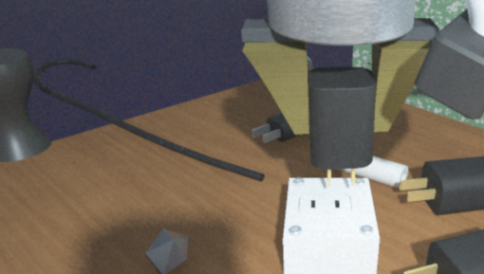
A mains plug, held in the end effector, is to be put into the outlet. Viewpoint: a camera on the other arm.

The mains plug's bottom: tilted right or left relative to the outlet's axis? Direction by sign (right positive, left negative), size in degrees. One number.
+2
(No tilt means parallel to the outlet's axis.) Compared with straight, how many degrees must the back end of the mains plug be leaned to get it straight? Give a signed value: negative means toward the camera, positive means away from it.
+3°
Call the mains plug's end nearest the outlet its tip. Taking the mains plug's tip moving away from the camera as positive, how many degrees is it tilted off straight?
3°
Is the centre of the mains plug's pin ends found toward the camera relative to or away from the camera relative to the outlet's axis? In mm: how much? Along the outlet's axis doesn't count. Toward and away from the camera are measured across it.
Away, 8 mm
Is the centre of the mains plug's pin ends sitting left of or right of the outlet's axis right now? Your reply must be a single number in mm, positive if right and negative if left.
+8
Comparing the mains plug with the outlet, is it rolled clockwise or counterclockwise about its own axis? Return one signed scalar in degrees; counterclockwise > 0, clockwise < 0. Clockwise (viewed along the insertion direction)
+2
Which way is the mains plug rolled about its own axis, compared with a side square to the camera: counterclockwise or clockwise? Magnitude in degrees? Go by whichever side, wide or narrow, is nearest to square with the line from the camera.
Counterclockwise, 4°
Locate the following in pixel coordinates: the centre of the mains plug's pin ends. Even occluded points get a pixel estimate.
[340, 183]
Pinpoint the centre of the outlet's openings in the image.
[325, 203]
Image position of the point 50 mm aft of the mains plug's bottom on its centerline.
[341, 98]
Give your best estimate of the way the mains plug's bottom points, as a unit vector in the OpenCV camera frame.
[-0.02, 0.85, 0.52]
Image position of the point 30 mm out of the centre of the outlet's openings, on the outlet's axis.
[326, 154]
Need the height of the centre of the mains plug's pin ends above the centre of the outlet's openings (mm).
8 mm
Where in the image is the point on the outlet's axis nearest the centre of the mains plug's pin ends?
[325, 191]
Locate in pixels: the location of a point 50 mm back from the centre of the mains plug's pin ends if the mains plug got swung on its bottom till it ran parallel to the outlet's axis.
[344, 96]
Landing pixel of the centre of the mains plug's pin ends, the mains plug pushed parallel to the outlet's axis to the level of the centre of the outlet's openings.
[340, 195]
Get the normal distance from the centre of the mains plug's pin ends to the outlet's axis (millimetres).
12 mm
